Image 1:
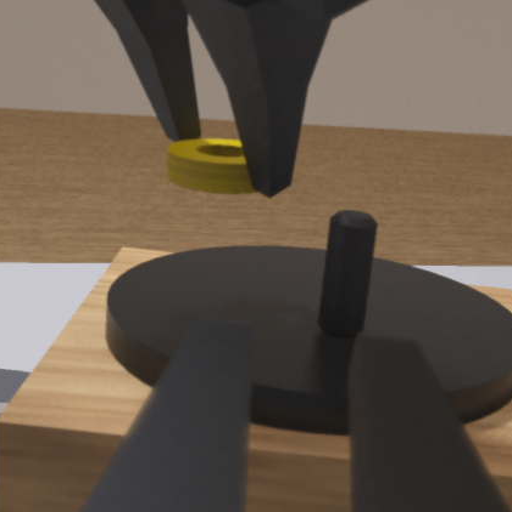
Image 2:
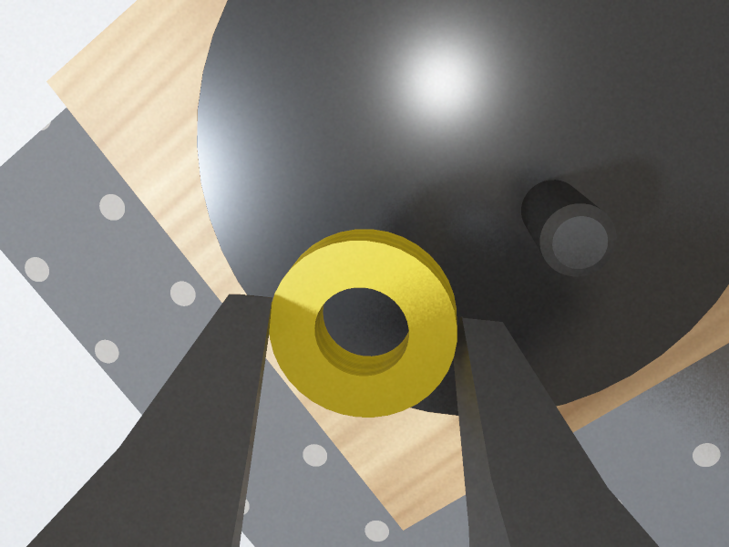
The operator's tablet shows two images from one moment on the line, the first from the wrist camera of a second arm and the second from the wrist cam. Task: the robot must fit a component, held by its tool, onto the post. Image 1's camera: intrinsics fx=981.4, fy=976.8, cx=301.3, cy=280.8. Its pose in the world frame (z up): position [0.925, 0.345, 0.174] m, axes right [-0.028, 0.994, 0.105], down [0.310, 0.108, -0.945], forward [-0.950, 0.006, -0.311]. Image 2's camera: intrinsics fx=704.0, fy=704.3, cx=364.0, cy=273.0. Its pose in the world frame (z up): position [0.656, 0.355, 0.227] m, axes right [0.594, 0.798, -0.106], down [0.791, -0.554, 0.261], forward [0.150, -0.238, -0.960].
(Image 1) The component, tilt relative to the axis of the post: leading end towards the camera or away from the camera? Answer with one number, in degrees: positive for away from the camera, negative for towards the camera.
1
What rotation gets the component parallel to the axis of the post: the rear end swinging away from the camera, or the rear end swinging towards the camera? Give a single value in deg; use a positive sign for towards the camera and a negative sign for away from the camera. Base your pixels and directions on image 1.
-1
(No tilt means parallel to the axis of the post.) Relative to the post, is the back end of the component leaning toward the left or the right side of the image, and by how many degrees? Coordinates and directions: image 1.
Toward the left side, 2 degrees
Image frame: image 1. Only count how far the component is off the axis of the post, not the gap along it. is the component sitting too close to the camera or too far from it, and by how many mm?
too far from the camera, 10.7 mm
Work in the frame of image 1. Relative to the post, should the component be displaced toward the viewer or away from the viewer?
Toward the viewer
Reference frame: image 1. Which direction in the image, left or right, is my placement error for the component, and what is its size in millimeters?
Left, 33.8 mm
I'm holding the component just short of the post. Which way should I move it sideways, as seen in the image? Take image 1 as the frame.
Right.
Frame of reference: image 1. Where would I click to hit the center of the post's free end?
(354, 214)
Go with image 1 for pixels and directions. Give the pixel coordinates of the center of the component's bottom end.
(223, 179)
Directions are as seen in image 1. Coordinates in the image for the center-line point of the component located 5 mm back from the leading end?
(224, 160)
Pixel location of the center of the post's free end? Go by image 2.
(580, 242)
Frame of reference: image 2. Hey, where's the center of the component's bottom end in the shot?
(367, 315)
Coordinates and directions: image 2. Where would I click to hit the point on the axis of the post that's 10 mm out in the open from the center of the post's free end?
(593, 258)
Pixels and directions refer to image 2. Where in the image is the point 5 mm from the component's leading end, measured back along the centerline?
(363, 326)
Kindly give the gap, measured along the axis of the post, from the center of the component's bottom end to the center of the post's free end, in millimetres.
2.9 mm
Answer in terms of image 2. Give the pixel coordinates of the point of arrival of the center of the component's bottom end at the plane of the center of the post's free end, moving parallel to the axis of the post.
(368, 309)
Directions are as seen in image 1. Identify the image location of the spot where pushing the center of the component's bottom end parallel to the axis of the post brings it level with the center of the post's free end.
(222, 190)
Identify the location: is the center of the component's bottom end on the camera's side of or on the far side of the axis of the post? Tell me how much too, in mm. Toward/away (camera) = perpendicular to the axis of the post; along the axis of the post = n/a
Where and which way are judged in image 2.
far side, 6.0 mm
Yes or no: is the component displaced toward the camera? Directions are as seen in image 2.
No
